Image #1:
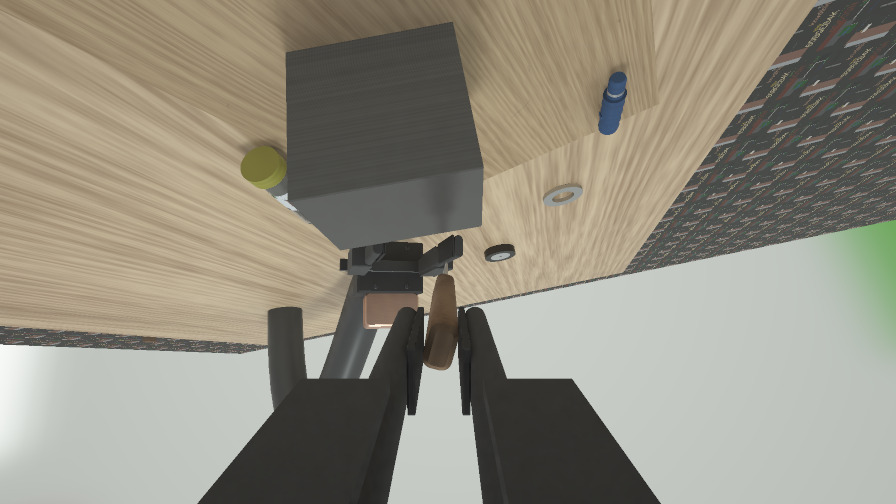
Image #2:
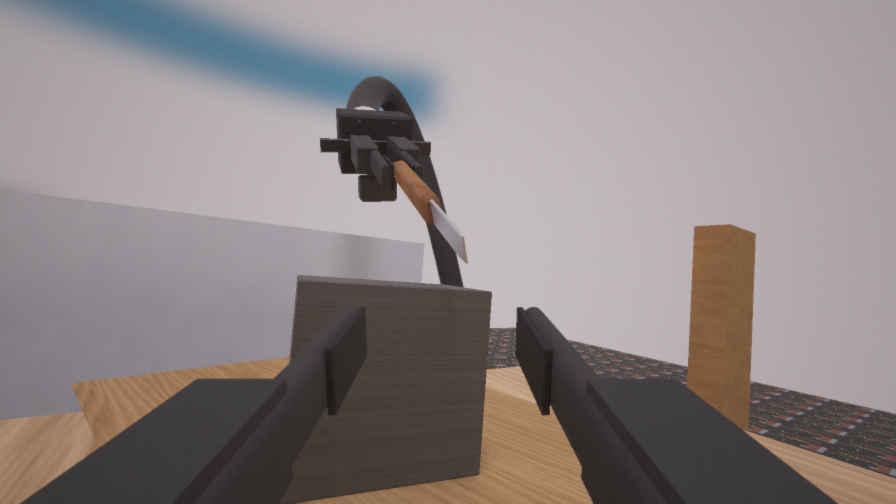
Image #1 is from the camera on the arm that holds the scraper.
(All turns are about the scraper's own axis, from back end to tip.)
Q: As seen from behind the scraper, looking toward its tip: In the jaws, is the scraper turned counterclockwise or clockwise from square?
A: Clockwise
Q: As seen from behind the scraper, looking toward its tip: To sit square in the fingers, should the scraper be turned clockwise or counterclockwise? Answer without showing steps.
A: Counterclockwise
